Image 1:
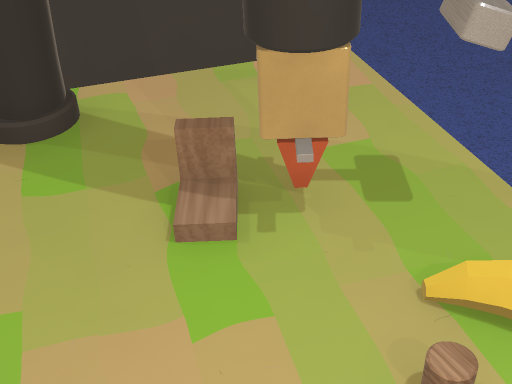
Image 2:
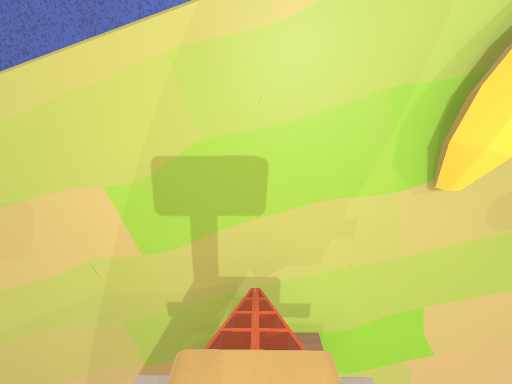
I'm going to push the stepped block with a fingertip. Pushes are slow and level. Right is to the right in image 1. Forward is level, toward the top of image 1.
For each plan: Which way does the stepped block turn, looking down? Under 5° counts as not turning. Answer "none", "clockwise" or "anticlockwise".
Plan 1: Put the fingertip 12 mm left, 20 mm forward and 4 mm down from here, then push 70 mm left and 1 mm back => anticlockwise
